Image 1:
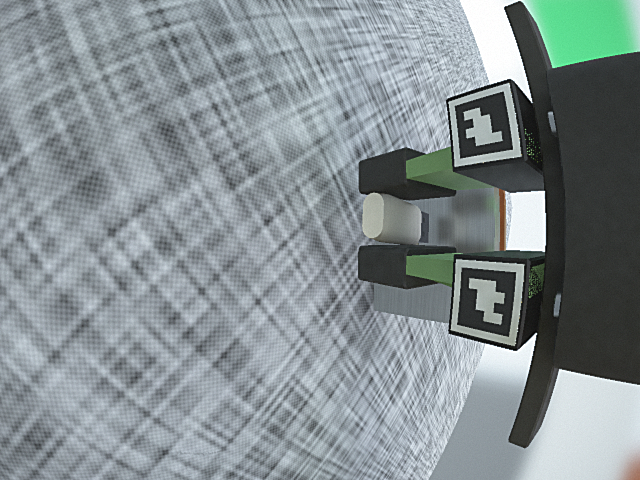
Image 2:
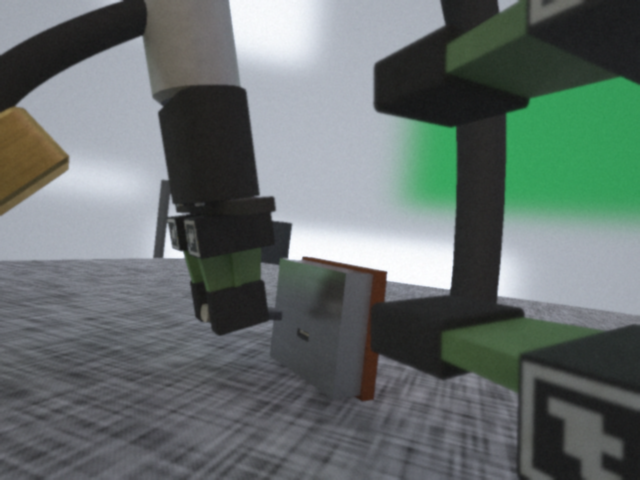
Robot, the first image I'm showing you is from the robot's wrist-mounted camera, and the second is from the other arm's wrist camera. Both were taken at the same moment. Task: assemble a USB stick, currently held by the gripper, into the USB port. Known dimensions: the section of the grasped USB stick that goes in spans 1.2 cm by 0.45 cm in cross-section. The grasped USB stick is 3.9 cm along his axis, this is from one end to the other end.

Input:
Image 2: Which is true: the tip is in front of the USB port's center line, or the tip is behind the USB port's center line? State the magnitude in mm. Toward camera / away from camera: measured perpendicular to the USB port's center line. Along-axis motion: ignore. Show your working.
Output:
Image 2: tip at (278, 313), USB port at (302, 334)
Image 1: tip at (424, 228), USB port at (414, 249)
Let g be the gap along the axis, d the offset away from image 2's camera, and s the offset downward in image 2
s ≈ -11.4 mm
In image 2 it looks 12.8 mm out along the axis: 0.86 g + 0.51 d + 0.02 s = 12.8
In image 1 it looks -8.3 mm across the axis (down is positive): -0.99 d + 0.14 s = -8.3
Solving: g = 11.1 mm, d = 6.8 mm
=> behind, 6.8 mm

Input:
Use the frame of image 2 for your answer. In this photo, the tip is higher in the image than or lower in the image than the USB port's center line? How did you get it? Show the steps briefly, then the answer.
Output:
Tip at (278, 313), USB port at (302, 334)
Gap along the axis ≈ 11.0 mm
Pushed straight in, it lands at (296, 313)
Its miss has a component of 21.7 px toward the top of the picture
Scale that way ≈ 1.9 px/mm
Offset = 21.7 / 1.9 = 11.4 mm
=> higher

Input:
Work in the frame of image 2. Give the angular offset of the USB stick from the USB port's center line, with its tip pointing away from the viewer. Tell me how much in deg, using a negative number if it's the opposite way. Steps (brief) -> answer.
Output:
Tip at (278, 313)
30 mm back along its center line: (222, 313)
If it were straight, that would be at (223, 314)
The difference has a component of 1.5 px away from the viewer
At about 0.72 px/mm, that's 1.5 / 0.72 = 2.1 mm
Its back end leans asin(2.1 / 30) = 4° that way, so its tip points toward the viewer
=> -4

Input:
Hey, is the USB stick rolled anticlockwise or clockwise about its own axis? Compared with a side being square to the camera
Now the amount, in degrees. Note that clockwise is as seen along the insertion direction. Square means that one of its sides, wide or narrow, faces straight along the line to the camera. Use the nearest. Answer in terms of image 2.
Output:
clockwise, 12°
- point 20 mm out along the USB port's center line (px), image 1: (393, 251)
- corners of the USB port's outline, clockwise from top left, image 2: (297, 327), (309, 333), (308, 342), (296, 336)
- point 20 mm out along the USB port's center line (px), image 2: (268, 336)
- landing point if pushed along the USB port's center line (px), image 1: (433, 229)
